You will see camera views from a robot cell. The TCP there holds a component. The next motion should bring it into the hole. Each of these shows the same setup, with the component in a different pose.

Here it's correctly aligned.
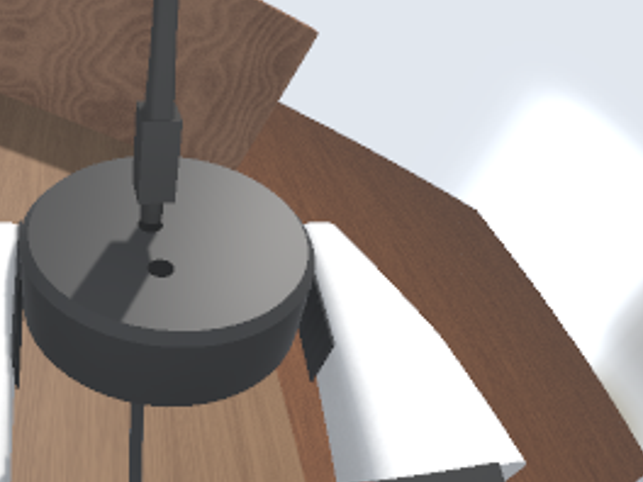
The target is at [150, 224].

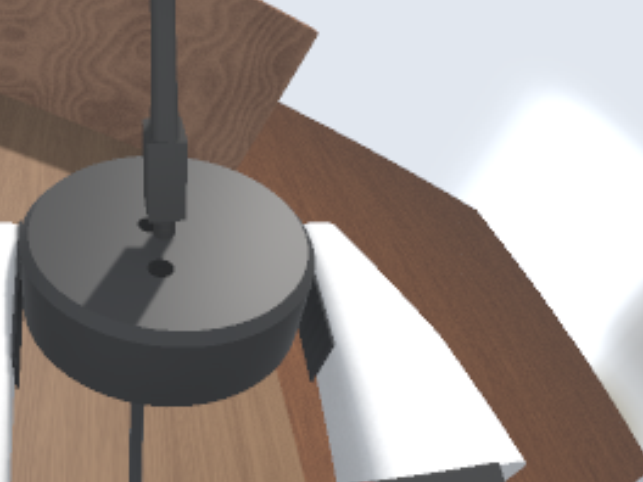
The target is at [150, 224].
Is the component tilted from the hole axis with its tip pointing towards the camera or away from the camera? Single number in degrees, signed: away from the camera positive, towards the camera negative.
4

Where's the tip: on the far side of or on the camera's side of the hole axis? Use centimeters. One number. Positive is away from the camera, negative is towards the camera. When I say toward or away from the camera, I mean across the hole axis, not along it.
-0.23

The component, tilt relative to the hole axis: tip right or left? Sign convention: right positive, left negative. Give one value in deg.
4

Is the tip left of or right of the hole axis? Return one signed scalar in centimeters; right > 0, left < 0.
0.25

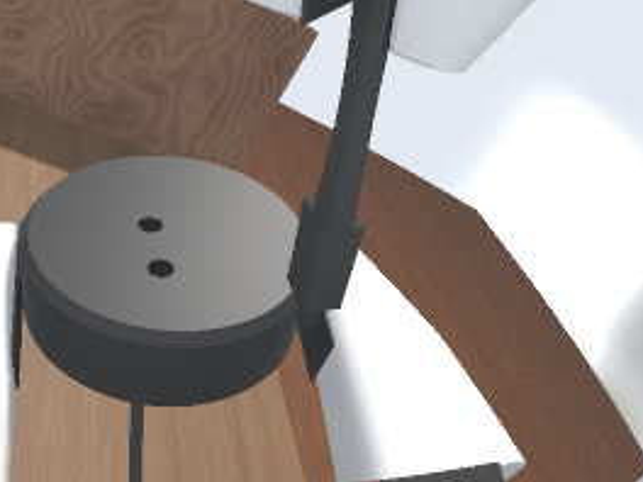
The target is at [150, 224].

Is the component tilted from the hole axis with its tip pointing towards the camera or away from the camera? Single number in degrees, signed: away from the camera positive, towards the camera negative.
3

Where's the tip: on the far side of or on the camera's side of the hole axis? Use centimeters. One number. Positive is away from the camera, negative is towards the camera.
-1.67

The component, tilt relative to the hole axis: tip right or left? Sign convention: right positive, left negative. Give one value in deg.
2

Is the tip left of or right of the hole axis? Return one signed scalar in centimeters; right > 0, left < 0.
2.77

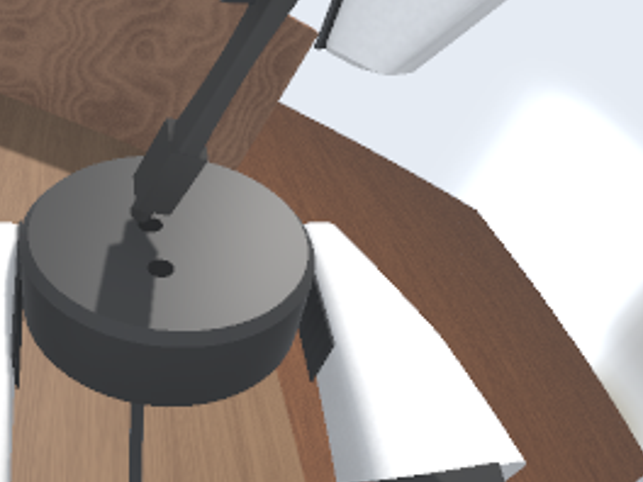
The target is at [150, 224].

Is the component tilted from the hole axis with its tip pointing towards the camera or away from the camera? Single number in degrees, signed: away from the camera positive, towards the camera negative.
17

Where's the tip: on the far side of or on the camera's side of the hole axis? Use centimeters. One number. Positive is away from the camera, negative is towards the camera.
0.18

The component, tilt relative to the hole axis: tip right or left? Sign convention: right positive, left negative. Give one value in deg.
-18

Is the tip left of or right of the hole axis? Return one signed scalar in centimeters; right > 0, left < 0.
-0.20

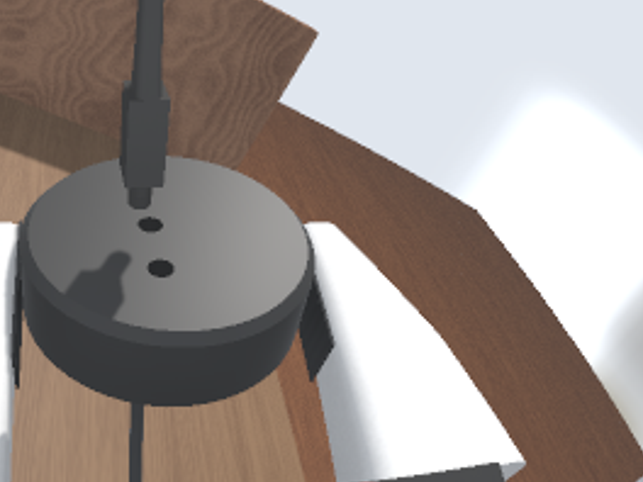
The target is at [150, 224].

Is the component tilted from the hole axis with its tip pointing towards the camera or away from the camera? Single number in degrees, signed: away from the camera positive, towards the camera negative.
0

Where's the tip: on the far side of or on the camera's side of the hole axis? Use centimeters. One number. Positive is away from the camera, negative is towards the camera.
-0.24

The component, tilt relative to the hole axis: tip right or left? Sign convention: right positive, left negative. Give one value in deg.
0

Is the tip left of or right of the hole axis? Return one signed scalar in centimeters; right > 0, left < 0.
-0.21

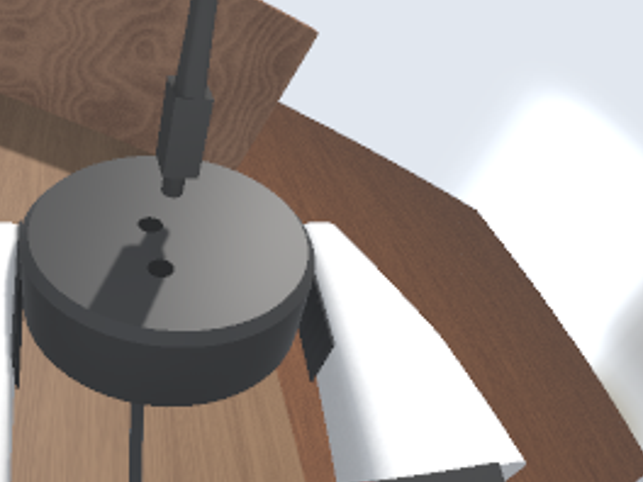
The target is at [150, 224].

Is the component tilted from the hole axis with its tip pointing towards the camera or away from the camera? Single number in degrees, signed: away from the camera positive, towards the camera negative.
3

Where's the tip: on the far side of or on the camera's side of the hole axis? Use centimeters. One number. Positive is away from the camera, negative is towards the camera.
0.39

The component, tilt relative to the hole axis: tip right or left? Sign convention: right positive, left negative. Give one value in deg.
-4

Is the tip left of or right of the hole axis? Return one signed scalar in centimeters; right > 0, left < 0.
0.32

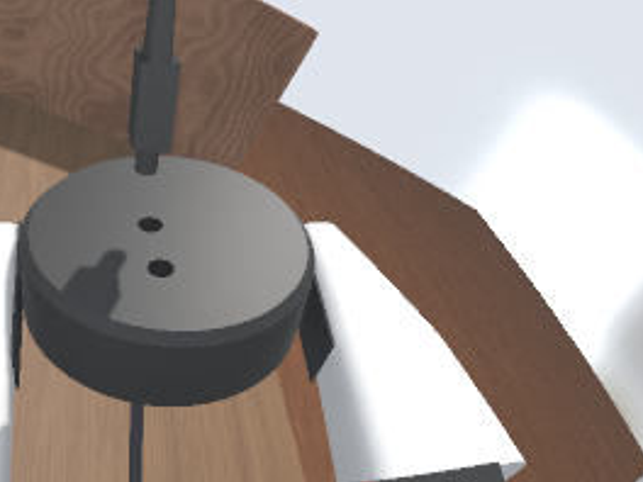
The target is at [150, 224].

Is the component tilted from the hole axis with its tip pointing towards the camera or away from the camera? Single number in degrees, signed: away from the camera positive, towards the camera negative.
-3

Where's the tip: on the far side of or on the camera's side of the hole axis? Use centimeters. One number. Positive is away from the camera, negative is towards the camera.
0.23

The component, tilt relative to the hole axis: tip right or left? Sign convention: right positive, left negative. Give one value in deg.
-2

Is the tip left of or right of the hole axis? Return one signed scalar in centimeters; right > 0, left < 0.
-0.15

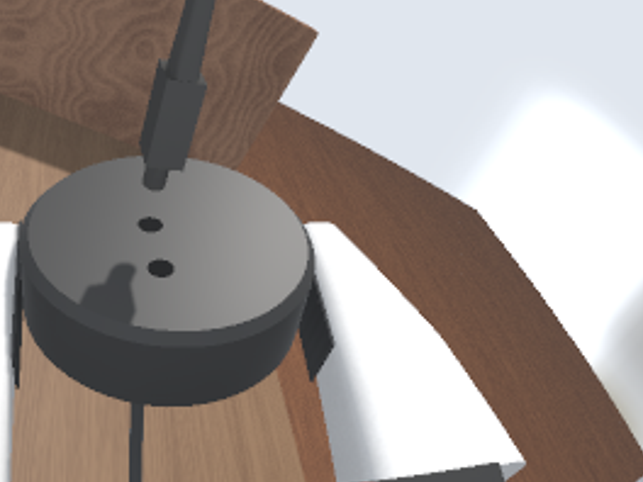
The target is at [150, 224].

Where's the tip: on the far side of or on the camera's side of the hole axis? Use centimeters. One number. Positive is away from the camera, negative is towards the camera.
-0.14

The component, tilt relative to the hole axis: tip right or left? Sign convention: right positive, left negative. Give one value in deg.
-9

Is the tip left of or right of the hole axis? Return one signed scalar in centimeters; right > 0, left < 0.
-0.01
